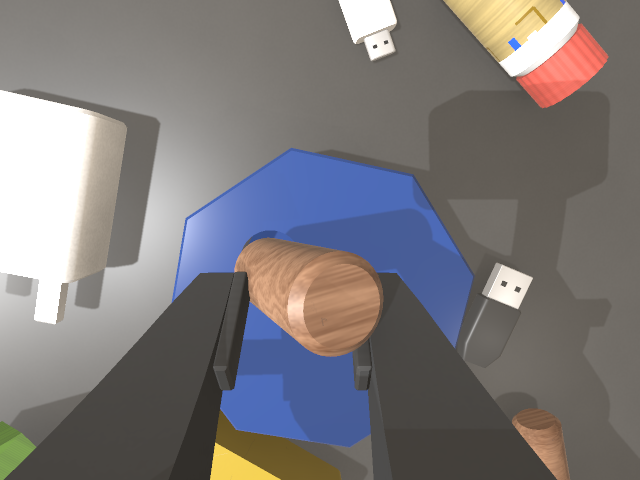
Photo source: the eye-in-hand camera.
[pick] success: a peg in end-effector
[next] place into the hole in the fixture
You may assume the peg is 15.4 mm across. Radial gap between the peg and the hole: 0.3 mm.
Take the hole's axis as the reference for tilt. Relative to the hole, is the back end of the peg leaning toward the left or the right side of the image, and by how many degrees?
Toward the right side, 21 degrees

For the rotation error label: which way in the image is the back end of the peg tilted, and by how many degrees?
Right, 21°

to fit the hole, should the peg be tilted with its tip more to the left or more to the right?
right

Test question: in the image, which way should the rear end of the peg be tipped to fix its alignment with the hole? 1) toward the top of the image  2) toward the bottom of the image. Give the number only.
2

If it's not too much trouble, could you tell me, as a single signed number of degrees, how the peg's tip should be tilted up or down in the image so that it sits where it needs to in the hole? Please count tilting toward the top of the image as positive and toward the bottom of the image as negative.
+3°
